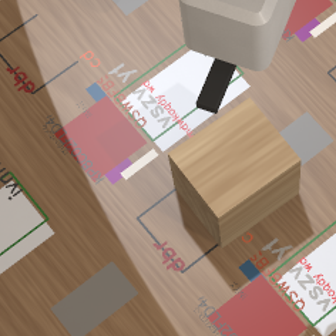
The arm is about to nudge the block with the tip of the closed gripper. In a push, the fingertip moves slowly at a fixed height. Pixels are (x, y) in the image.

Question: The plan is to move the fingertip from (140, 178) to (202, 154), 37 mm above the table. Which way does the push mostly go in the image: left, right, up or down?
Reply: right

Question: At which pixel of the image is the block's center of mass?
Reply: (235, 174)

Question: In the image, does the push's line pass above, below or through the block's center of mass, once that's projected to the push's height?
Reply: Above it

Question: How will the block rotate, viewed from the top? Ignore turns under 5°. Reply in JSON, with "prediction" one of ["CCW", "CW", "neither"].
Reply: {"prediction": "CW"}
